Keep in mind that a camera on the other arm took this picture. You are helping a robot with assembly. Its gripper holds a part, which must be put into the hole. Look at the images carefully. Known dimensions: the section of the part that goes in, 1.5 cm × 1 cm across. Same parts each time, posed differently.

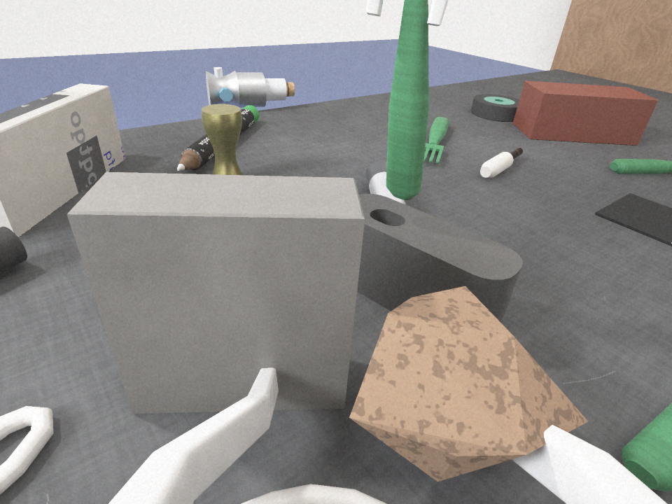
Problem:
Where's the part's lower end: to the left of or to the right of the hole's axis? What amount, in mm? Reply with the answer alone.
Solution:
5 mm right

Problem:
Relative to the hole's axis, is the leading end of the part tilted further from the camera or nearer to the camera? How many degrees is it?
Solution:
8° further

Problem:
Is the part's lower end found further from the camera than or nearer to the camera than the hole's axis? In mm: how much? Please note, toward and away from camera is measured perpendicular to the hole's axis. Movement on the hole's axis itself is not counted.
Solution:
1 mm nearer

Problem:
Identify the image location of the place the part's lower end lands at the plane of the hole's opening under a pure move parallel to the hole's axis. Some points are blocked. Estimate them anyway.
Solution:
[398, 220]

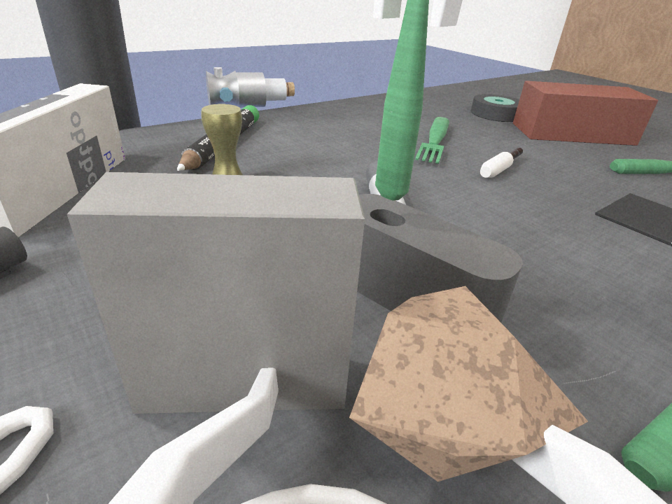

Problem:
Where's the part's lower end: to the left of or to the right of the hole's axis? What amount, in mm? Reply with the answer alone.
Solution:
0 mm

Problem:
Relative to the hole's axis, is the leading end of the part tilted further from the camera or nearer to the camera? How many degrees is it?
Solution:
0°

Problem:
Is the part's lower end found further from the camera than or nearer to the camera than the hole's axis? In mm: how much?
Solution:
0 mm

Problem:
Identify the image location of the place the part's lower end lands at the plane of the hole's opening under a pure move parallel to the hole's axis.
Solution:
[387, 217]

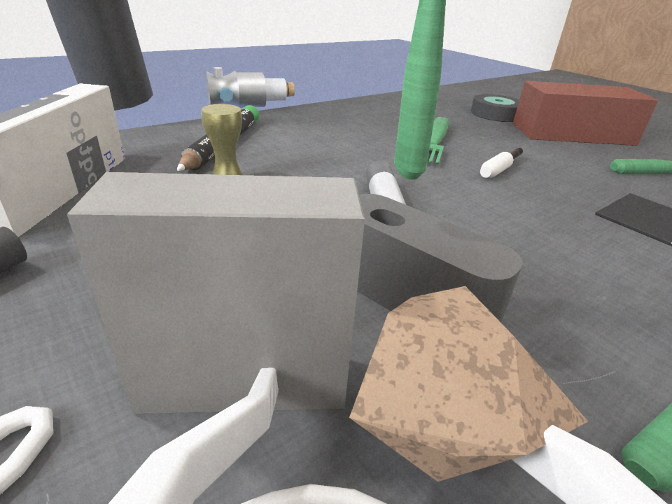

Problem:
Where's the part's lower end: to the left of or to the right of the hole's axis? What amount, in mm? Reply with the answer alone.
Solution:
6 mm right

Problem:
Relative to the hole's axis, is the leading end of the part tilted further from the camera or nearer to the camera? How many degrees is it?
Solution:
2° nearer

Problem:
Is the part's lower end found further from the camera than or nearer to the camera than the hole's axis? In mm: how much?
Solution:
3 mm nearer

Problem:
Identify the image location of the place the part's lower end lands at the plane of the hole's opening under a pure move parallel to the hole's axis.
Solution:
[400, 222]

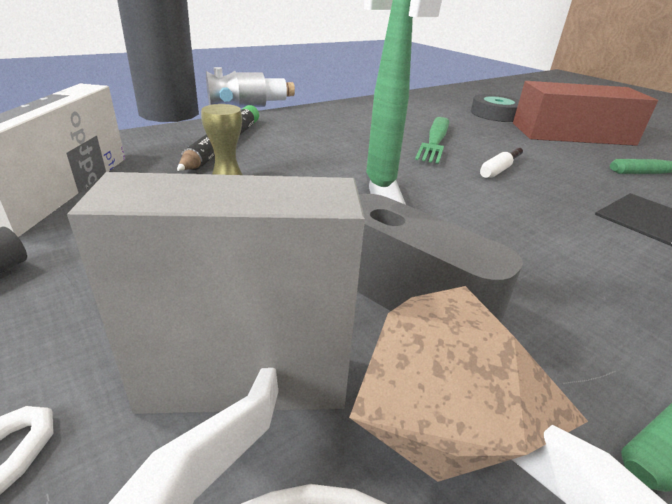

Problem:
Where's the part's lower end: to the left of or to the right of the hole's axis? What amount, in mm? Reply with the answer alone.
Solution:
5 mm left

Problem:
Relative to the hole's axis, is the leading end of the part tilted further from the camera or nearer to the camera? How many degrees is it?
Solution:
0°

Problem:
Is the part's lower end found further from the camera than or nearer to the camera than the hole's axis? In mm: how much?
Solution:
9 mm further

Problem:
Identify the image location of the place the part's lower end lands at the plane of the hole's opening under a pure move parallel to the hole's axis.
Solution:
[377, 206]

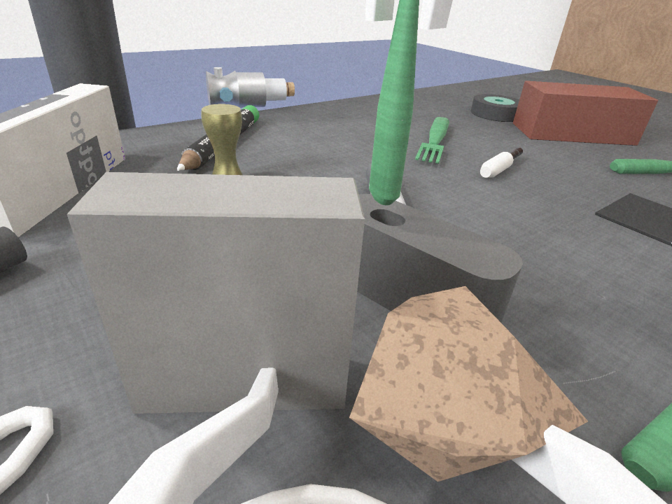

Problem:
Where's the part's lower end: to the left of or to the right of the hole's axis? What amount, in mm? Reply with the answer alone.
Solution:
3 mm left

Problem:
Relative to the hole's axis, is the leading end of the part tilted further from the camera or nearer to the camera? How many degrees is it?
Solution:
0°

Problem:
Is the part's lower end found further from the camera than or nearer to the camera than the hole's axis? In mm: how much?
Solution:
4 mm nearer

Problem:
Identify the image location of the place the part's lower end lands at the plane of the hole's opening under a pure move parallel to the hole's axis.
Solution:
[380, 220]

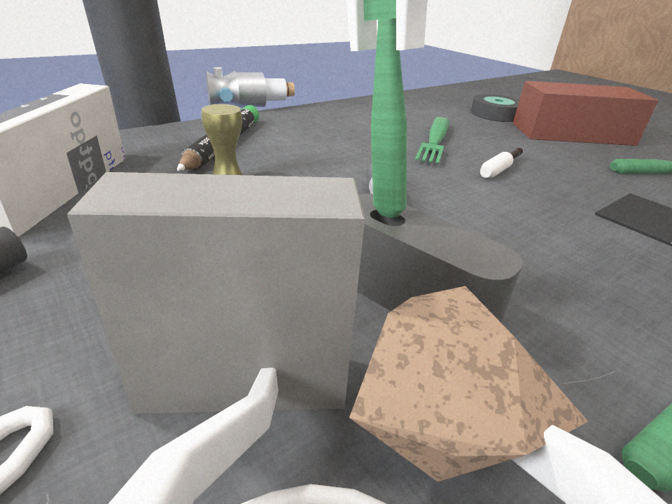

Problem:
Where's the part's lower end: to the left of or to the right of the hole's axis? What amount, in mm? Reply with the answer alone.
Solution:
1 mm right

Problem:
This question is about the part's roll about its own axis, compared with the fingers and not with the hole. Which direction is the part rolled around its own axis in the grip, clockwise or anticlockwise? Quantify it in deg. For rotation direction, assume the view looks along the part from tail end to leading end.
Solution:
10° anticlockwise

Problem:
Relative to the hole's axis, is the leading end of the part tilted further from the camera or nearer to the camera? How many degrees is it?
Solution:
5° nearer

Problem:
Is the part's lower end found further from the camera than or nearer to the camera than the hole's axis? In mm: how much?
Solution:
2 mm further

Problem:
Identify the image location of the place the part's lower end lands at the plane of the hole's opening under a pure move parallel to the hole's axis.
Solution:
[389, 215]

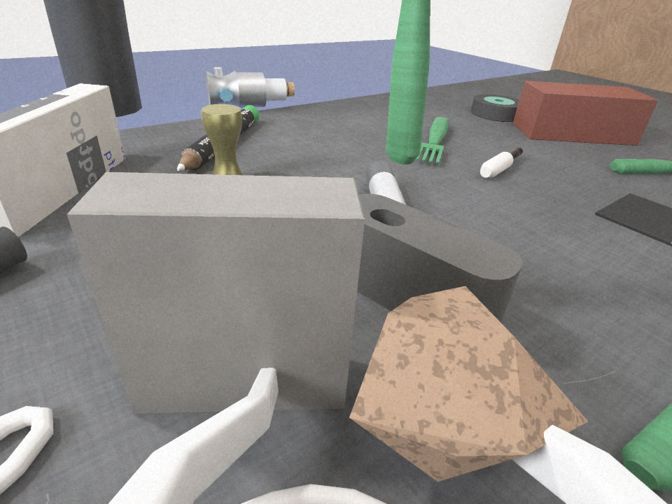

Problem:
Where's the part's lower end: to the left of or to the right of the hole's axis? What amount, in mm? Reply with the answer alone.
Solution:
3 mm right

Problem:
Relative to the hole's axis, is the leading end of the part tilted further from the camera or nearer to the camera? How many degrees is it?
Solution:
5° nearer

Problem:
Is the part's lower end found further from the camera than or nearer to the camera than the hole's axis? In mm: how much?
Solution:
4 mm further

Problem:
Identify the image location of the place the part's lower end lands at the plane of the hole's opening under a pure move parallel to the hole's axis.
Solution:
[394, 213]

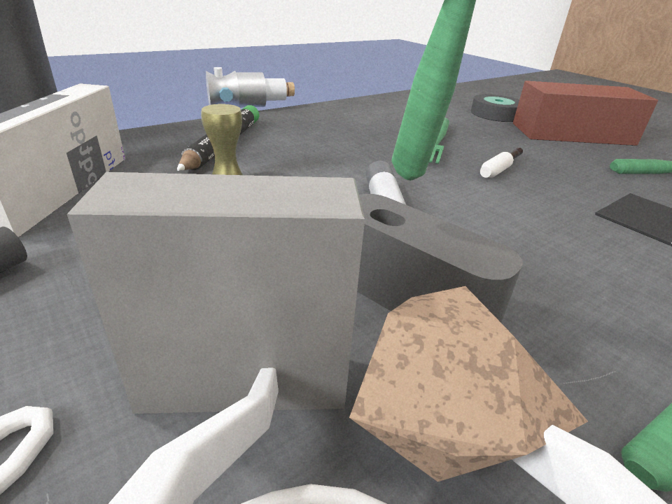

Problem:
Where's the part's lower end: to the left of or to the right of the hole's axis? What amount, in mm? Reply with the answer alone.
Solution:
5 mm right

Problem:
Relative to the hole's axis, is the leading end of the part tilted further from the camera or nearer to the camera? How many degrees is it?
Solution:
13° further

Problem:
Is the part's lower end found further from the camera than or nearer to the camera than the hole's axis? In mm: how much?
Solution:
3 mm nearer

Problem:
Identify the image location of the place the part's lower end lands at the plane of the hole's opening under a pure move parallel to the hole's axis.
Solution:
[398, 221]
